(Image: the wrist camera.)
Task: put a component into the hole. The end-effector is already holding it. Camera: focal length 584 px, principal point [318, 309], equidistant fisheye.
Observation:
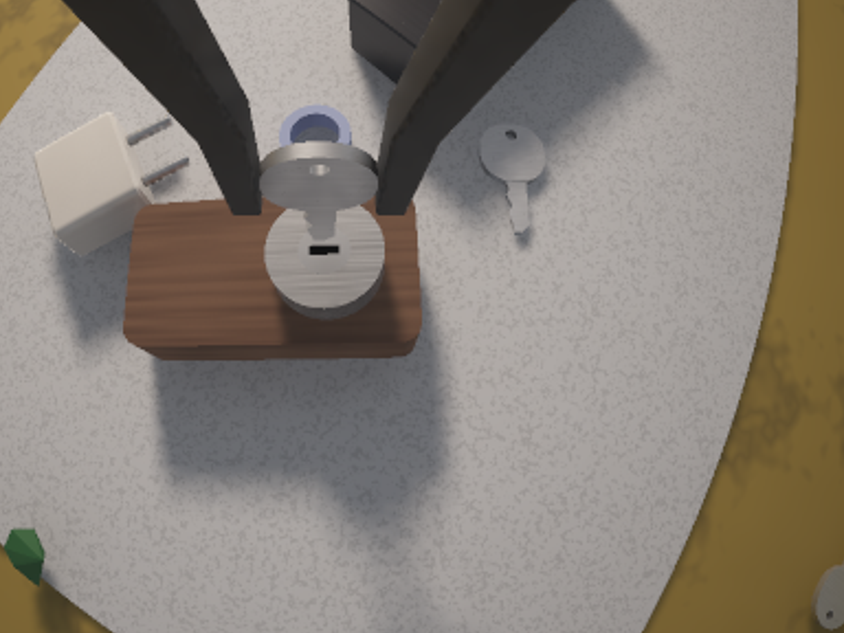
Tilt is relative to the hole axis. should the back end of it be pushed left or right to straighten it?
left
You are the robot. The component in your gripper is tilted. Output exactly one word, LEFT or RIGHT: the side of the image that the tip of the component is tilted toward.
LEFT
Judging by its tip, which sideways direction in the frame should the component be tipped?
Right
